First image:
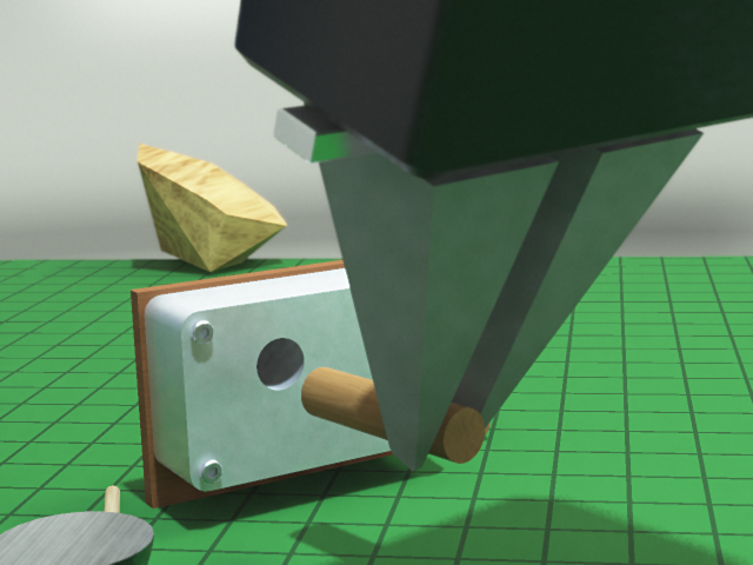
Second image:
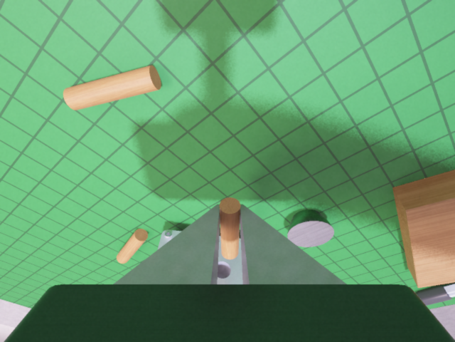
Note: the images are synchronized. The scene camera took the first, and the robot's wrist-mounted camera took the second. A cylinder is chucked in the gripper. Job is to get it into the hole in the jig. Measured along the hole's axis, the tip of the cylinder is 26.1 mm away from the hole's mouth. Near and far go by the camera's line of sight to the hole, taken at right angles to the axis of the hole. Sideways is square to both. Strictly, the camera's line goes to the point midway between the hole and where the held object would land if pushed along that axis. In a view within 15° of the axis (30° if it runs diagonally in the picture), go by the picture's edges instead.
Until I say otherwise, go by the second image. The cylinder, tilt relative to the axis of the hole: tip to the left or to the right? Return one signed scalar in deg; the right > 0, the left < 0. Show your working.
Tip at [229, 251]
50 mm back along its center line: [229, 207]
If it were straight, that would be at [243, 208]
The difference has a component of 13.2 px to the left
At about 1.68 px/mm, that's 13.2 / 1.68 = 7.9 mm
Its rear end leans asin(7.9 / 50) = 9° that way, so its tip points to the right
Answer: 9
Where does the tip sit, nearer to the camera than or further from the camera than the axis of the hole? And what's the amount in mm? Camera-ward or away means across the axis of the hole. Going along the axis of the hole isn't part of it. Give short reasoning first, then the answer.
The second image: tip at [229, 251], hole at [222, 269]
The first image: tip at [321, 391], hole at [280, 364]
Let g be the gap along the axis, d the offset away from the second image's camera, and s the offset to the right in the second image
s ≈ 1.6 mm
In the second image it looks 13.5 mm out along the axis: 0.46 g + 0.89 d - 0.01 s = 13.5
In the first image it looks 2.2 mm across the axis (down is positive): 0.95 d + 0.3 s = 2.2
Solving: g = 25.9 mm, d = 1.8 mm
Answer: further, 1.8 mm
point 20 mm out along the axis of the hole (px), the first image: [316, 380]
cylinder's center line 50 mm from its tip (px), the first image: [458, 434]
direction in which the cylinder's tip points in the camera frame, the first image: [-0.64, -0.13, 0.76]
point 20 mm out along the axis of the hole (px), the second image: [225, 257]
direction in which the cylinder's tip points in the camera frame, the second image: [0.00, 0.73, 0.68]
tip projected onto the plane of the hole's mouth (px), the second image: [224, 268]
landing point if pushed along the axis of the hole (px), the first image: [274, 370]
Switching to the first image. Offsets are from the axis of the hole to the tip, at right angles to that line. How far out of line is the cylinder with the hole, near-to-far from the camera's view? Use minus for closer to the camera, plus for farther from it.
-1.0 mm
